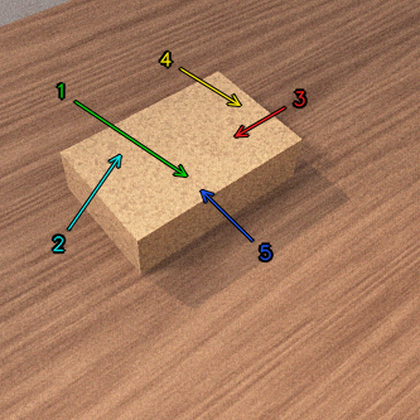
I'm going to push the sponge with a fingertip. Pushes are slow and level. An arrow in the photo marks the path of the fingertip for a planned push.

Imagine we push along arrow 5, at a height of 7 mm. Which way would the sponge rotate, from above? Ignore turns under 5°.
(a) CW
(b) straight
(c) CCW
b
